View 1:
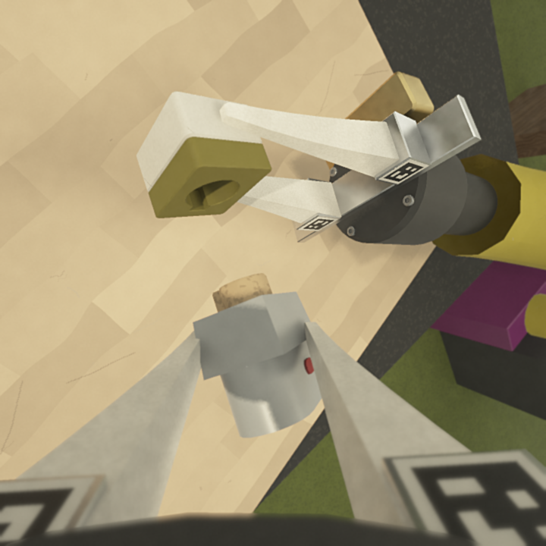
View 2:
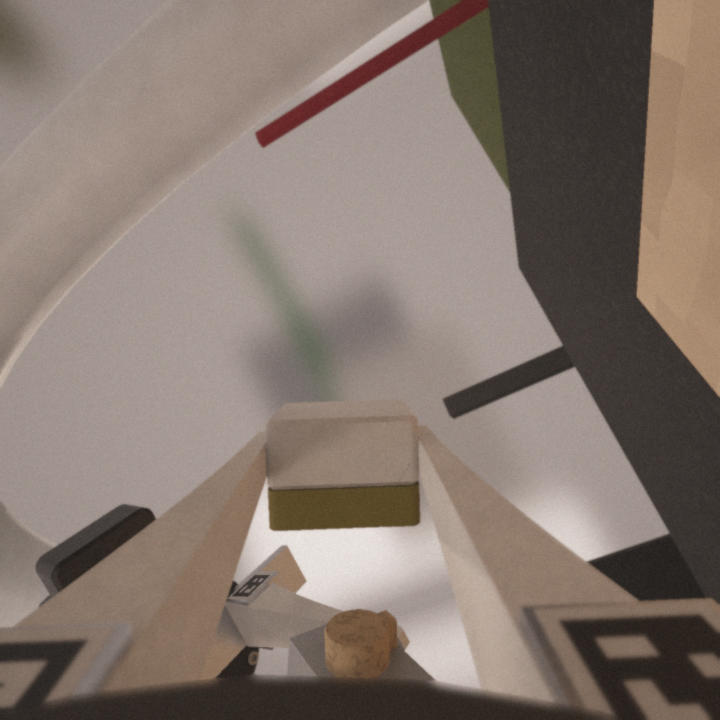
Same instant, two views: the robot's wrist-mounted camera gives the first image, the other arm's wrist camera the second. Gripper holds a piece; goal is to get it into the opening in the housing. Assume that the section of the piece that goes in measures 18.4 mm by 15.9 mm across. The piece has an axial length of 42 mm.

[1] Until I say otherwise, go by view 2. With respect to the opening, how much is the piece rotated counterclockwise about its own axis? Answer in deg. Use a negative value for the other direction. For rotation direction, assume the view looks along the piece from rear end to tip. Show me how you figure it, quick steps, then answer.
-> Across its tip, its midline runs from [324, 639] to [386, 615]
Matched to the opening, that would run from [321, 628] to [392, 625]
So it's rolled about 30° clockwise
=> -30

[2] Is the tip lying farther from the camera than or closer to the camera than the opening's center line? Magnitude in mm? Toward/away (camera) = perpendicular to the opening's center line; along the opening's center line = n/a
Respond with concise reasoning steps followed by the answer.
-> View 2: tip at [356, 626], opening at [345, 506]
View 1: tip at [241, 281], opening at [213, 194]
Let g be the gap along the axis, d the offset away from view 2's camera, and s the offset to the right in view 2
s ≈ 1.6 mm
In view 2 it looks 28.3 mm out along the axis: 0.94 g - 0.34 d = 28.3
In view 1 it looks -0.4 mm across the axis (right is positive): -0.78 d - 0.62 s = -0.4
Solving: g = 29.8 mm, d = -0.8 mm
=> Closer, 0.8 mm

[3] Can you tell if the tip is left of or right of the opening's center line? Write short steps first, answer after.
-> Tip at [356, 626], opening at [345, 506]
Gap along the axis ≈ 29.8 mm
Pushed straight in, it lands at [352, 507]
Its miss has a component of 6.7 px right
Scale that way ≈ 4.12 px/mm
Offset = 6.7 / 4.12 = 1.6 mm
=> Right
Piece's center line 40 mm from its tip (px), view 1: [284, 405]
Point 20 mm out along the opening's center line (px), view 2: [348, 586]
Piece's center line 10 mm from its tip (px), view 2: [358, 666]
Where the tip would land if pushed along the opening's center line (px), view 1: [212, 197]
